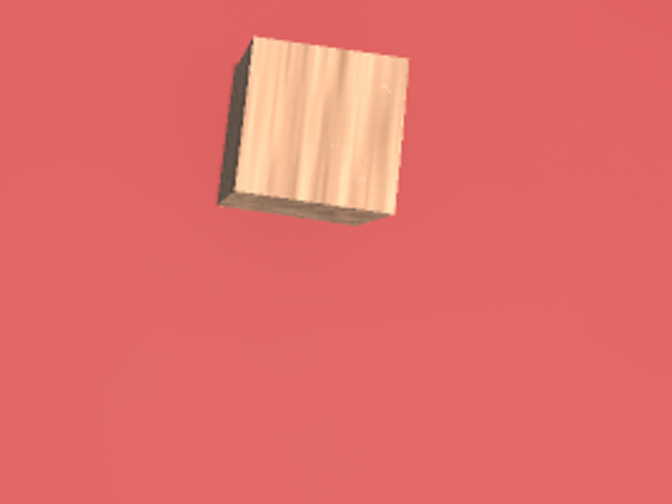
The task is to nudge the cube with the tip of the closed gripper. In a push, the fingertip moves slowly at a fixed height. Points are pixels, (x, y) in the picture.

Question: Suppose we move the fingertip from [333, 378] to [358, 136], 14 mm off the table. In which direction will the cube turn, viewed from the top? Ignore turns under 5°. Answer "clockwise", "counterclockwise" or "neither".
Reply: counterclockwise
